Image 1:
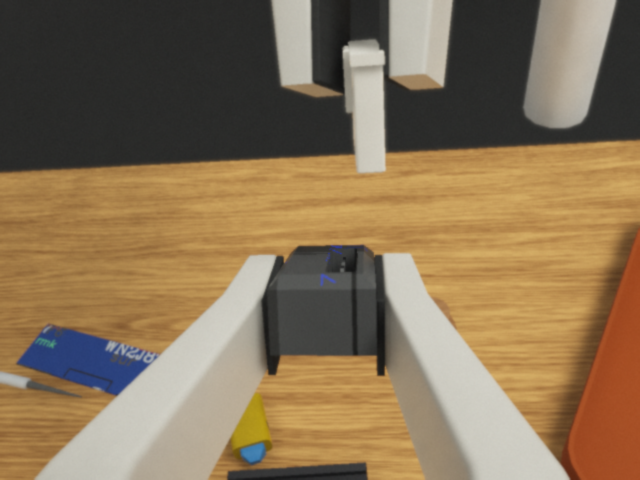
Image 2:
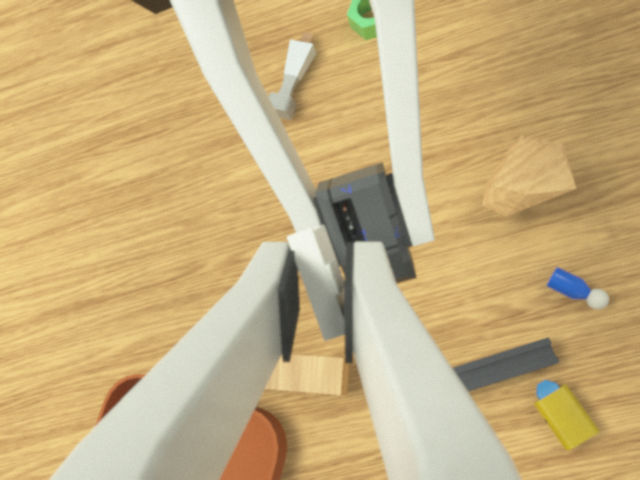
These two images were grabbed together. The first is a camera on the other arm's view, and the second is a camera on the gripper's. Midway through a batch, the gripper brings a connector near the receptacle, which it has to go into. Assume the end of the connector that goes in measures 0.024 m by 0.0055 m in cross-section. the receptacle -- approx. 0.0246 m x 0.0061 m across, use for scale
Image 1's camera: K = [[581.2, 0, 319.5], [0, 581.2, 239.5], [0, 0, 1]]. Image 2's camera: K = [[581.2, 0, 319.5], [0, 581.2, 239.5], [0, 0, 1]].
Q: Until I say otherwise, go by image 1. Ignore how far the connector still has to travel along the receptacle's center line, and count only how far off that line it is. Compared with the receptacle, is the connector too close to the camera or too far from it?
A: Too close
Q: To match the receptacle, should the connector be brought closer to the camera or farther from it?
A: Farther
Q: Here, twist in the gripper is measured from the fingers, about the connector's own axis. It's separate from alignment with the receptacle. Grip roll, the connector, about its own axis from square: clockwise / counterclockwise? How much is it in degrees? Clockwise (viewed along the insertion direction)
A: Counterclockwise, 19.3 deg
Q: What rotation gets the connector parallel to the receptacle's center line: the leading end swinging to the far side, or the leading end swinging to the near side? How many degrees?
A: Near side, 13.7 deg
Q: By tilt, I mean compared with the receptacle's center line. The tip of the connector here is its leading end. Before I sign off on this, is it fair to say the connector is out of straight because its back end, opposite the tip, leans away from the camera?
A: No
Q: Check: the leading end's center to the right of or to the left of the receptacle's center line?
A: Right
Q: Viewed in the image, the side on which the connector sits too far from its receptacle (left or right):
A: Right
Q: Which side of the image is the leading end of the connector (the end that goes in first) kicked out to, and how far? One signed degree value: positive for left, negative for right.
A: -1.6°
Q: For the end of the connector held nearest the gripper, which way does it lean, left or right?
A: left
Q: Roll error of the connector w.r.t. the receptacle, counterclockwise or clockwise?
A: Counterclockwise
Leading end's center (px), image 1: (368, 156)
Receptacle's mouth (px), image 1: (342, 259)
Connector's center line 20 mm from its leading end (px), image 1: (364, 57)
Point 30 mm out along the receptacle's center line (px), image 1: (339, 119)
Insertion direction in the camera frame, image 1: [0.03, 0.98, 0.18]
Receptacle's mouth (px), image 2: (354, 238)
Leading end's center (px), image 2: (329, 270)
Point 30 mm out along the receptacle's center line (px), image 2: (350, 277)
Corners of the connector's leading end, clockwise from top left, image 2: (304, 231), (324, 224), (354, 309), (335, 315)
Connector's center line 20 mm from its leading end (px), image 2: (319, 283)
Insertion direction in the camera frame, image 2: [0.08, -0.33, 0.94]
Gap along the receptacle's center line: 22.3 mm
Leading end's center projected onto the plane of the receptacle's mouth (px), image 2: (334, 242)
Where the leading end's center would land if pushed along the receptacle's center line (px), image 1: (369, 259)
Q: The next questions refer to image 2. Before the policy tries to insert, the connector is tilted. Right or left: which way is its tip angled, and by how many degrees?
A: Right, 4.6 degrees
